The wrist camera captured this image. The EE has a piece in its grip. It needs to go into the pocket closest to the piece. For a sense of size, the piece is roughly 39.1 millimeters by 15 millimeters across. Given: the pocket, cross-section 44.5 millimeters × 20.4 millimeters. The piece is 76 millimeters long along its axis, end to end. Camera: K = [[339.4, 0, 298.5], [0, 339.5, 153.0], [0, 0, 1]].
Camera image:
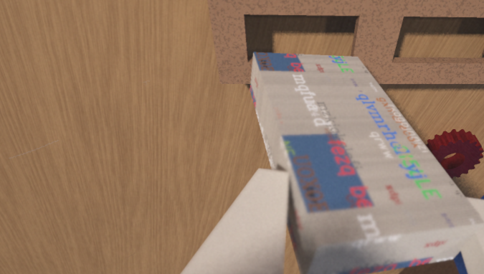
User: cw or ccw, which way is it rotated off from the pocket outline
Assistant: cw

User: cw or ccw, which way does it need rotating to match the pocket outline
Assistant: ccw

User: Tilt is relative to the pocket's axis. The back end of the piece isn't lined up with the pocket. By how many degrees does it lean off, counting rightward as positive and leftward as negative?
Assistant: +12°

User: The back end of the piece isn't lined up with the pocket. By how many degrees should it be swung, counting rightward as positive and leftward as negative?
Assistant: -12°

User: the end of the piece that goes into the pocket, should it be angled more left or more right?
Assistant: right

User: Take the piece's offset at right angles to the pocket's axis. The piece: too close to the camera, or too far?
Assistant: Too far
